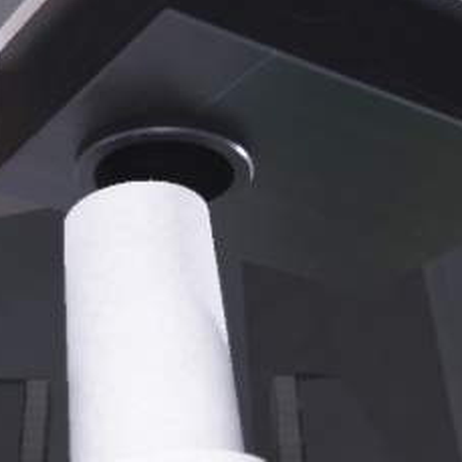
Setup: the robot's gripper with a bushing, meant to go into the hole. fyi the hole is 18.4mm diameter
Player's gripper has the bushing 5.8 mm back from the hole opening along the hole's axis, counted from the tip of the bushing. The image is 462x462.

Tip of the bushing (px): [136, 222]
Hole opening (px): [164, 176]
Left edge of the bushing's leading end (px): [64, 228]
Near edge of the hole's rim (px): [164, 140]
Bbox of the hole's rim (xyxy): [93, 140, 235, 209]
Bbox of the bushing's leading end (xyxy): [64, 181, 208, 259]
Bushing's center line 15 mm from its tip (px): [147, 342]
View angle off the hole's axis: 62°
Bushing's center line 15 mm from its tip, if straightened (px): [135, 347]
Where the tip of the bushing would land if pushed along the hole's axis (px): [137, 179]
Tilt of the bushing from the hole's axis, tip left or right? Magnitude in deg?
5° left
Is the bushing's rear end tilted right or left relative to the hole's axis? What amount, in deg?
5° right
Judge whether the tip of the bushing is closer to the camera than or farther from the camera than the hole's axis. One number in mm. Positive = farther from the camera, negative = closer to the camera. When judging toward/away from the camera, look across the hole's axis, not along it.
+0.6
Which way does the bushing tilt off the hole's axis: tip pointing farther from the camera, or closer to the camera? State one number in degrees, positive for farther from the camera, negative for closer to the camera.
+5
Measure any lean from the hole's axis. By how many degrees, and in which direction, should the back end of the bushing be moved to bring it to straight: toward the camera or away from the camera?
5°, away from the camera
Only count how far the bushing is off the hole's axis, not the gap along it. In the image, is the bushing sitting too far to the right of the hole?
No
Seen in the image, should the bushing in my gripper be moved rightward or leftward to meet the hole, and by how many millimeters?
Rightward, 3.4 mm
